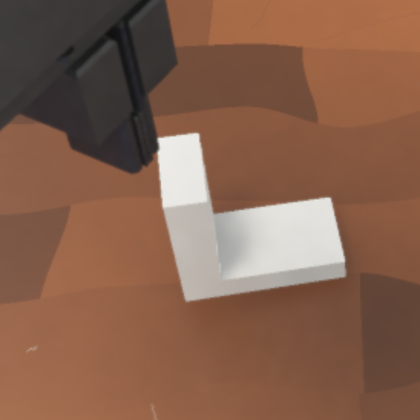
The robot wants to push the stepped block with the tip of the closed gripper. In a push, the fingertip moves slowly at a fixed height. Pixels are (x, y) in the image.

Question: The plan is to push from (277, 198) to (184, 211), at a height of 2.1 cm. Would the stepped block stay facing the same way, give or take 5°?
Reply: No
